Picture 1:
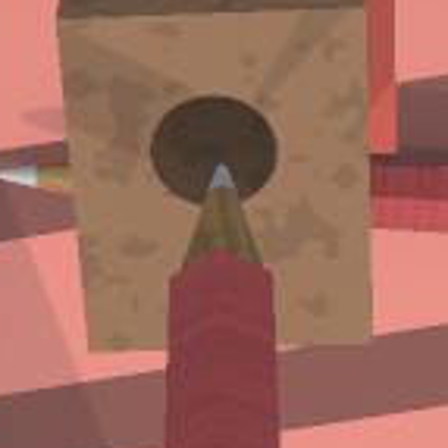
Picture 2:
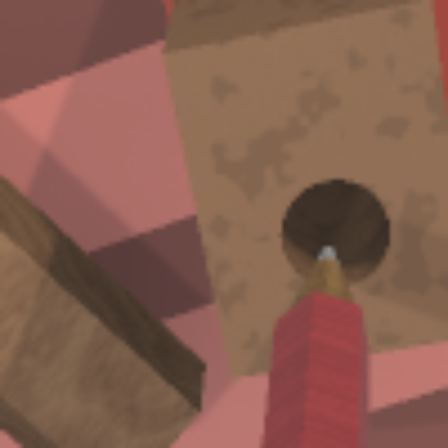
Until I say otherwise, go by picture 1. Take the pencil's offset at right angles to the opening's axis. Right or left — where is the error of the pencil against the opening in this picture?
Right
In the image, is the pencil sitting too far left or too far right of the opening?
Right
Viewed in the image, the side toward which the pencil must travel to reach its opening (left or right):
Left
